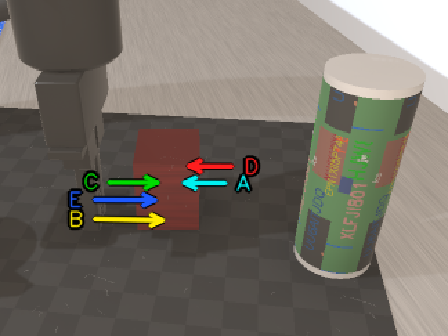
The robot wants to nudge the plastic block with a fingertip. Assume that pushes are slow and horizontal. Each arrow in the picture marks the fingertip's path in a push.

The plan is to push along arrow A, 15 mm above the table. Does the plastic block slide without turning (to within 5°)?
No

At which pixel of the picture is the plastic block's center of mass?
(168, 178)

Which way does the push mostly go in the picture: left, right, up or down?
left
